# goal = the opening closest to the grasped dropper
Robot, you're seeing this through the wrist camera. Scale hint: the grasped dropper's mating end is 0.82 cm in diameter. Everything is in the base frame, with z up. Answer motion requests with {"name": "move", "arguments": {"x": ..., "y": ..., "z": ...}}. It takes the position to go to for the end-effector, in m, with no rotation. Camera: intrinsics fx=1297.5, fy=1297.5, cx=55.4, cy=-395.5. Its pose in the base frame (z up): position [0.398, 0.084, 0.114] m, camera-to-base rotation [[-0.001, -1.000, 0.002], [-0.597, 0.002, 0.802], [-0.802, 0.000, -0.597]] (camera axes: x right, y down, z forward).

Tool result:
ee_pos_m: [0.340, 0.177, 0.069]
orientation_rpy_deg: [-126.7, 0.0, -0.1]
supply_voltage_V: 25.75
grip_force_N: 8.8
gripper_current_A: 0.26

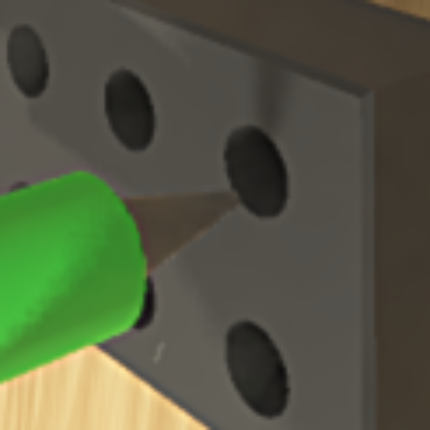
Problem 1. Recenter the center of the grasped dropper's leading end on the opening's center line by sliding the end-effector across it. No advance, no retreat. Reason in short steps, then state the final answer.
Now at [0.340, 0.177, 0.069]
Move by [0.001, 0.001, 0.000]
x: 0.340 + 0.001 = 0.341
y: 0.177 + 0.001 = 0.178
z: 0.069 + 0.000 = 0.069
Final answer: {"name": "move", "arguments": {"x": 0.341, "y": 0.178, "z": 0.069}}
